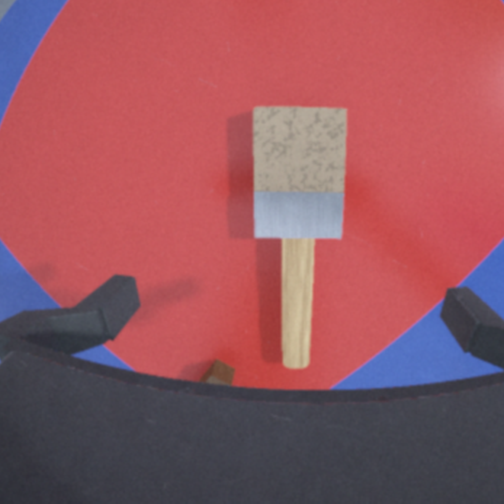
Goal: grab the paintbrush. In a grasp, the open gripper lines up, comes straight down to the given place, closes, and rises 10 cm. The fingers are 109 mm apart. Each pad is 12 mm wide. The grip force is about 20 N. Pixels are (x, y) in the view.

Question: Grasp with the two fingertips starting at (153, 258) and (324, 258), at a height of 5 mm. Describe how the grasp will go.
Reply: It's held firmly, and lifts cleanly.
